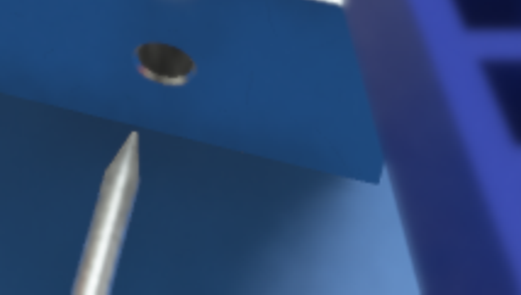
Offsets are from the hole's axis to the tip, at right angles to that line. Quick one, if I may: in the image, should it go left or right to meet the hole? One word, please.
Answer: right
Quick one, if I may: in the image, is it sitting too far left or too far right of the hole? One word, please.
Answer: left
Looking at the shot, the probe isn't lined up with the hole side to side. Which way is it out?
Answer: Left
